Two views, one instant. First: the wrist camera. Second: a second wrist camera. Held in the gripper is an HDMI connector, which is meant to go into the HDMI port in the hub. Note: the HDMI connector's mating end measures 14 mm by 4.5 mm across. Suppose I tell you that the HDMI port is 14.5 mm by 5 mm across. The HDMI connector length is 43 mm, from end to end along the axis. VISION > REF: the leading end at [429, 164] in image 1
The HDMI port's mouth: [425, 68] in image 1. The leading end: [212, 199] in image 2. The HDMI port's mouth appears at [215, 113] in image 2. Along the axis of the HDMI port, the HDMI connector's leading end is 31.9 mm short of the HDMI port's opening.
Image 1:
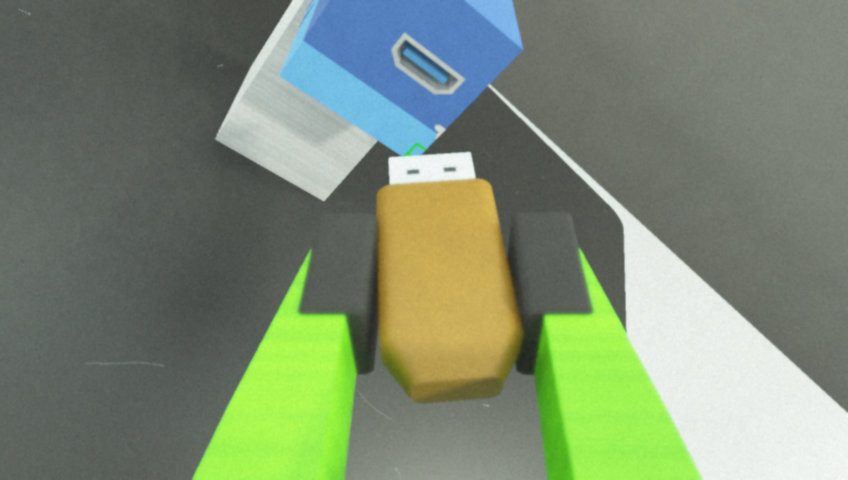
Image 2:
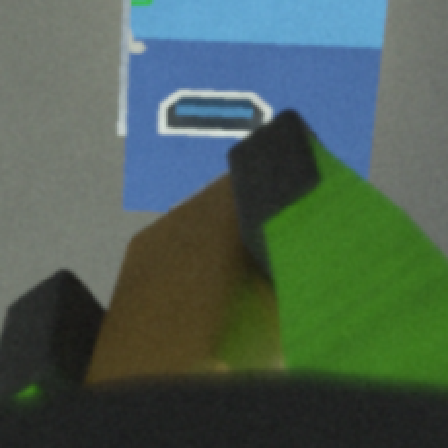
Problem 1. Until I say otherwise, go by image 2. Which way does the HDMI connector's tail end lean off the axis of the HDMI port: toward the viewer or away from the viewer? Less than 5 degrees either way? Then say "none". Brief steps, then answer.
If it were straight, the HDMI connector would be seen about 24° from end-on
It's seen about 24° from end-on
Its tail end leans 24 - 24 = 0°
=> none
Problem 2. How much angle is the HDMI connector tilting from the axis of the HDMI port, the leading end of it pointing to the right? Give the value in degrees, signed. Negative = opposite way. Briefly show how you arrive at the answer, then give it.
Leading end at [212, 199]
30 mm back along its center line: [193, 329]
If it were straight, that would be at [229, 330]
The difference has a component of 36.3 px to the left
At about 10.71 px/mm, that's 36.3 / 10.71 = 3.4 mm
Its tail end leans asin(3.4 / 30) = 7° that way, so its leading end points to the right
=> +7
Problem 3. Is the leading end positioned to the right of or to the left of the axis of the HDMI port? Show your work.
Leading end at [212, 199], HDMI port at [215, 113]
Gap along the axis ≈ 31.9 mm
Pushed straight in, it lands at [201, 110]
Its miss has a component of 13.4 px to the left
Scale that way ≈ 6.81 px/mm
Offset = 13.4 / 6.81 = 2.0 mm
=> Left
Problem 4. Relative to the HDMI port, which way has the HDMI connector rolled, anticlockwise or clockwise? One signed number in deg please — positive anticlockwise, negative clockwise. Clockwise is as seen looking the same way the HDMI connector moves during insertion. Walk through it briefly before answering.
Across its leading end, its midline runs from [166, 230] to [260, 167]
Matched to the HDMI port, that would run from [154, 194] to [271, 204]
So it's rolled about 40° anticlockwise
=> +40
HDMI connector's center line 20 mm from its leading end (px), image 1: [439, 250]
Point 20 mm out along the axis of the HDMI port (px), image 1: [423, 119]
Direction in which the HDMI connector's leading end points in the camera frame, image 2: [0.10, -0.27, 0.96]
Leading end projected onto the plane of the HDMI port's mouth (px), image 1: [431, 75]
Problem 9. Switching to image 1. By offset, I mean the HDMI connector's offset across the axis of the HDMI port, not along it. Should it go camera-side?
Yes.
